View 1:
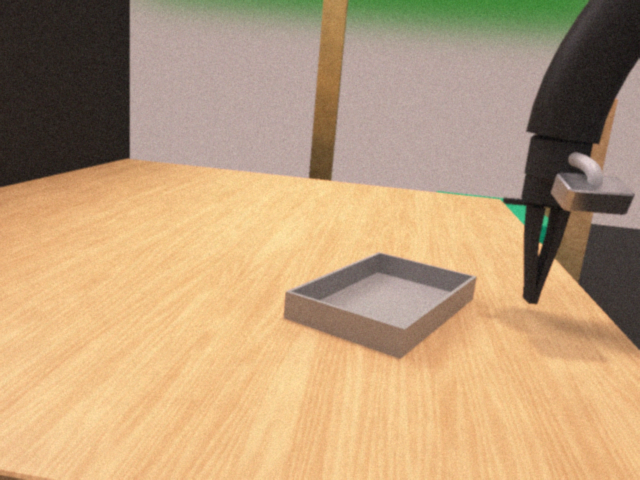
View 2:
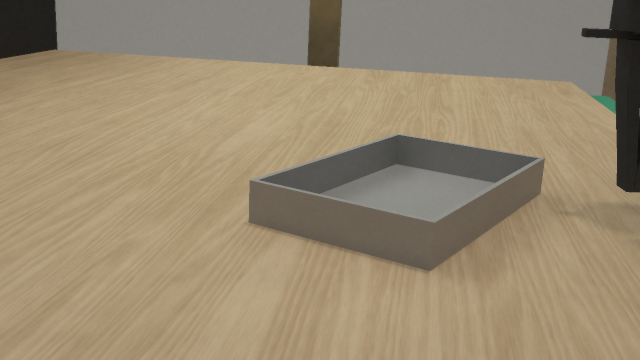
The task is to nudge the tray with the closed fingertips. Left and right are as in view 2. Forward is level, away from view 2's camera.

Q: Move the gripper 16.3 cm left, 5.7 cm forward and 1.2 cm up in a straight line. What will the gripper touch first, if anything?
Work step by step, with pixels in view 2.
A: Path of the gripper's tip: (628, 188) to (407, 147)
Height above the table: 1.9 cm to 3.1 cm
After 6.0 cm, a finger hits the tray at (538, 161).
Answer: The tray
